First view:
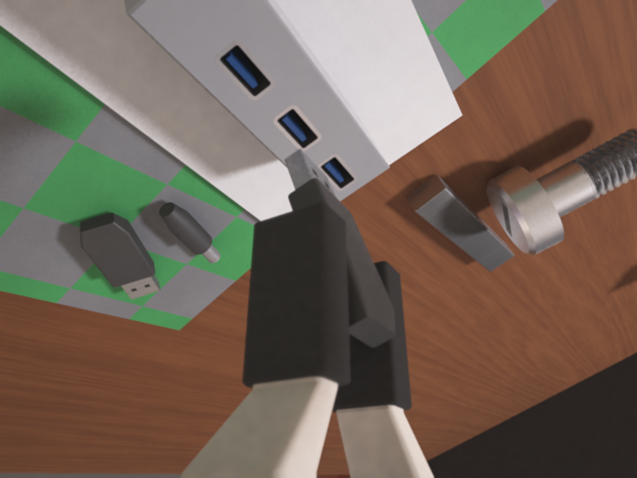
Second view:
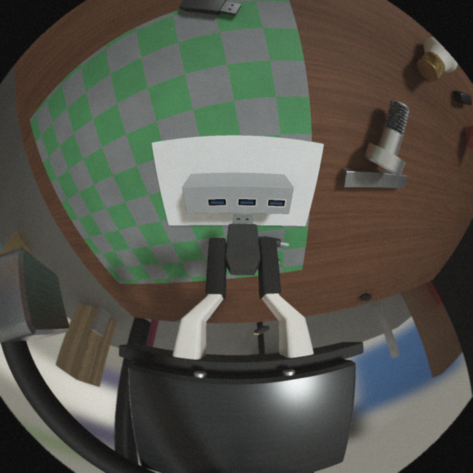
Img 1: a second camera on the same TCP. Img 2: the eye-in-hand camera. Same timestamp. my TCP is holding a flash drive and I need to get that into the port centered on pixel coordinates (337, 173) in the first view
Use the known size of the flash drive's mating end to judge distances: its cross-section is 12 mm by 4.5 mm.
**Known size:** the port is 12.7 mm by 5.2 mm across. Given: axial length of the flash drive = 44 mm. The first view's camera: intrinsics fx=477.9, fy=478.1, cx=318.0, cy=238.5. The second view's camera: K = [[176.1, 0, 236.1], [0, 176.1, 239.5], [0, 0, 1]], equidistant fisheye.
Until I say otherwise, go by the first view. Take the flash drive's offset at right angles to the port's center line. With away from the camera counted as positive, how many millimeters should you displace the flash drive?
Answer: 24.4 mm
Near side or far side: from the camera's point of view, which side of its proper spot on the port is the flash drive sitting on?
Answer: Near side
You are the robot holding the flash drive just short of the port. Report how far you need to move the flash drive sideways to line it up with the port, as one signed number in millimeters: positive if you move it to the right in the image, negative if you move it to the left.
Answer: +6.7 mm
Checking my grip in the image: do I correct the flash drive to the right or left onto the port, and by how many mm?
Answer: Right, 6.7 mm
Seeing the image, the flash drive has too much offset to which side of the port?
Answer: The left
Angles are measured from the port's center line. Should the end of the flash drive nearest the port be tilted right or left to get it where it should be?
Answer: left
